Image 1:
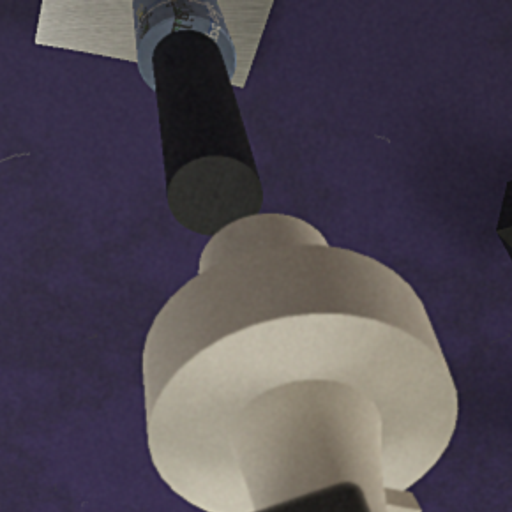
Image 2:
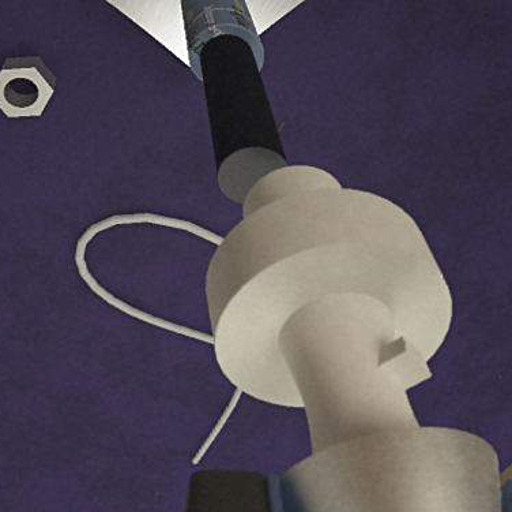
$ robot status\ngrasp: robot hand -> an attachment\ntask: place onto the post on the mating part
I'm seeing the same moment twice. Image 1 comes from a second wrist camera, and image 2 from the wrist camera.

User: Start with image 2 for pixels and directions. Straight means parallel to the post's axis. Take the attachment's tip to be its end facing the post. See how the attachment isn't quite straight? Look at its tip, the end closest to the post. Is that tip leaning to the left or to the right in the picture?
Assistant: Left

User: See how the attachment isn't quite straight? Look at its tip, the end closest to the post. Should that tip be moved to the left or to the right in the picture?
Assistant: Right

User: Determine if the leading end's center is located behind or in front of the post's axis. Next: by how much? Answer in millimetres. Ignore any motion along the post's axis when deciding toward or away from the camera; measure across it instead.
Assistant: in front, 2.3 mm

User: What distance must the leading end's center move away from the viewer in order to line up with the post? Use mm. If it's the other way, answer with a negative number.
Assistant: 2.3
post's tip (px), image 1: (215, 197)
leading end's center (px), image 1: (265, 267)
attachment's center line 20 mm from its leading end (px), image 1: (288, 355)
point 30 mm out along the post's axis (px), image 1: (234, 304)
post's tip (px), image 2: (254, 177)
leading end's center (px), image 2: (294, 207)
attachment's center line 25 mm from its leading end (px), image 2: (323, 295)
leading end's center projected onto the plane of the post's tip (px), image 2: (282, 162)
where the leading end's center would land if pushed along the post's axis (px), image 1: (253, 213)
